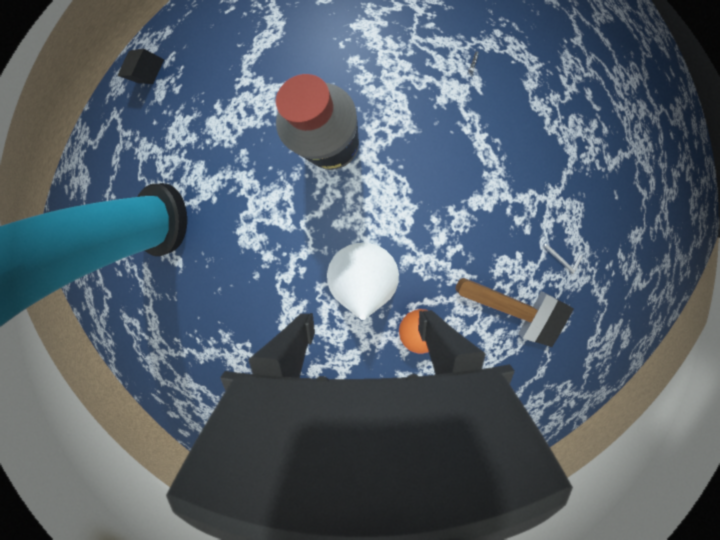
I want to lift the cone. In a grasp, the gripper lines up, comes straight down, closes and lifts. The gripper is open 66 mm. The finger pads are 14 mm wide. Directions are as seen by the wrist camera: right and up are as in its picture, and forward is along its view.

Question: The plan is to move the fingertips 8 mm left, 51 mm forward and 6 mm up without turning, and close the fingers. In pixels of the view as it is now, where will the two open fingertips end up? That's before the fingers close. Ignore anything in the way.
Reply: (315, 303) and (395, 301)

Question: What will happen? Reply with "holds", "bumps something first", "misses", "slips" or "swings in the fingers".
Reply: holds

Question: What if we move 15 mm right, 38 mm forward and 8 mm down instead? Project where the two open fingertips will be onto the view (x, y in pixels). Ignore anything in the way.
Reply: (341, 322) and (425, 319)

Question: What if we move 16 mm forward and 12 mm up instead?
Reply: (317, 301) and (413, 299)

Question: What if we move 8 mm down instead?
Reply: (314, 335) and (418, 332)

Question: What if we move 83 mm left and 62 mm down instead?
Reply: (214, 394) and (294, 404)
